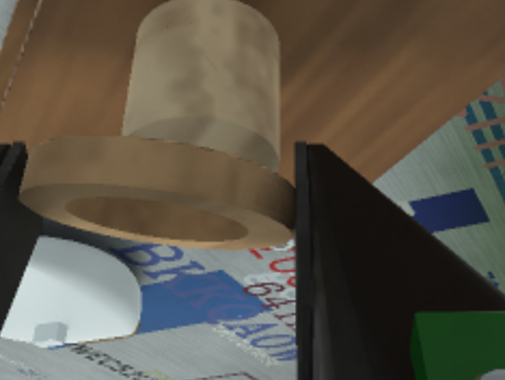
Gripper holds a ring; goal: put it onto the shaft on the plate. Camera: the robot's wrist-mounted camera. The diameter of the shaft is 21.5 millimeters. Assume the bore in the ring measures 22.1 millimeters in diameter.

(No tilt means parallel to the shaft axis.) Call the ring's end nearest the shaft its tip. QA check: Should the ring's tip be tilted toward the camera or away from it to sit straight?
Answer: The tip should be tilted 16° away from the camera.
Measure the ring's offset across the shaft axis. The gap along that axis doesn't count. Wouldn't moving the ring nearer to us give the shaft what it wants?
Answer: No
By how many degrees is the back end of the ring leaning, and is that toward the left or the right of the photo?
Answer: 4°, toward the left.
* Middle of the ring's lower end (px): (165, 178)
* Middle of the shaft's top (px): (199, 163)
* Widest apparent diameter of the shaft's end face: 160 px
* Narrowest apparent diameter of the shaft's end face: 84 px
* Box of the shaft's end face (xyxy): [118, 117, 278, 201]
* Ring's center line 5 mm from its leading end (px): (158, 218)
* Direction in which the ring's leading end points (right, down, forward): [0.11, -0.92, 0.37]
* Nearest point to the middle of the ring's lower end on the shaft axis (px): (196, 202)
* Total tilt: 16°
